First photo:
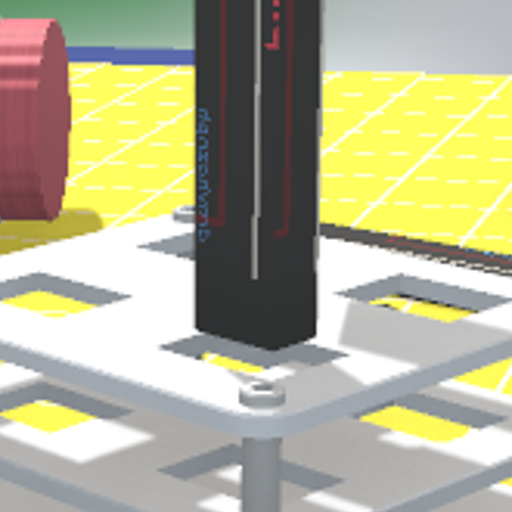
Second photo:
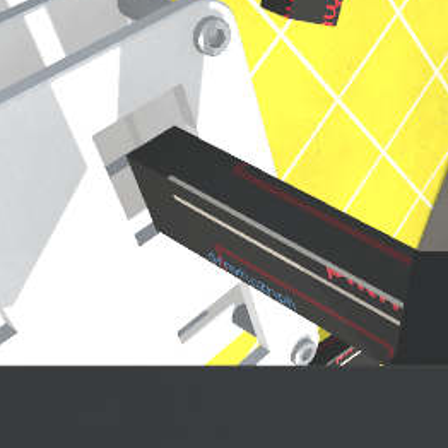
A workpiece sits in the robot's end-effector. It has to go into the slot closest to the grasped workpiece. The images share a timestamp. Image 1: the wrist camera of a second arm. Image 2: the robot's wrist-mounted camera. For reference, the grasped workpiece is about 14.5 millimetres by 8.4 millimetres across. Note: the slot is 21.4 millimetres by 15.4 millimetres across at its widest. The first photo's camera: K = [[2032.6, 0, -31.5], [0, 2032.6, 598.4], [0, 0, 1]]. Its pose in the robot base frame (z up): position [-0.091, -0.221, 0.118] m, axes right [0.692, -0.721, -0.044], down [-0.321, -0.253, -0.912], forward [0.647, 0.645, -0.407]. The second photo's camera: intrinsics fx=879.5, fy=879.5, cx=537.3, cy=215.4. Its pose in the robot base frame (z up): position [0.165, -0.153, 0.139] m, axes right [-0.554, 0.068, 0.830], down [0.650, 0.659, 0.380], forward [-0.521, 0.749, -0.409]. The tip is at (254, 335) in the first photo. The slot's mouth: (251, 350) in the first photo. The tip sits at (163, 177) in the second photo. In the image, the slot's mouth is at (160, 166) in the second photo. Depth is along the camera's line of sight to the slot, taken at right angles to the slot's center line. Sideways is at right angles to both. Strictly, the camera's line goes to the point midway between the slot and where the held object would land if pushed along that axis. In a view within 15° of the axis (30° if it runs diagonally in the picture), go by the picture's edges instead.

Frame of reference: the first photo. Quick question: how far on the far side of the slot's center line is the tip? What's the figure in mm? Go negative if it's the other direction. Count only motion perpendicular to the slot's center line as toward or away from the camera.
1.1
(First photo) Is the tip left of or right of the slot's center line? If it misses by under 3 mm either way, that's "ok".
ok
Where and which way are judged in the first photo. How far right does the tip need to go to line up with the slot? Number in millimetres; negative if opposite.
-0.4
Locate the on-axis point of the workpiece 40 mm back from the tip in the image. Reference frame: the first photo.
(258, 30)
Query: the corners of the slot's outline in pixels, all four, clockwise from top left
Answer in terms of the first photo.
(154, 347), (234, 323), (351, 354), (271, 381)
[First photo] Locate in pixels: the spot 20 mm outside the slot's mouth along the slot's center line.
(253, 203)
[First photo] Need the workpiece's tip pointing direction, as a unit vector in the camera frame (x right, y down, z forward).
[0.05, 0.91, 0.41]
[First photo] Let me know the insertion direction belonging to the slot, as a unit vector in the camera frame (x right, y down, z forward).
[0.04, 0.91, 0.41]
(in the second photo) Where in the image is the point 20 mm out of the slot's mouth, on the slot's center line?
(253, 217)
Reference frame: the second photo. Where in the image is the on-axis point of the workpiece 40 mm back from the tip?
(364, 289)
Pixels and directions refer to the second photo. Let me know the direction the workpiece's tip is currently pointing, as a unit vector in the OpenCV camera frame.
[-0.83, -0.38, 0.41]
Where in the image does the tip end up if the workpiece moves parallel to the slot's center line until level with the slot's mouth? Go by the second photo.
(155, 173)
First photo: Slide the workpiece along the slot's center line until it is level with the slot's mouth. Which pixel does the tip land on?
(254, 348)
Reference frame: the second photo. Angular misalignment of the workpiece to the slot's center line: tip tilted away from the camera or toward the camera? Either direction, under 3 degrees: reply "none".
none
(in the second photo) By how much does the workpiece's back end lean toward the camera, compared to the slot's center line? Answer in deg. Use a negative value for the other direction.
-0.1
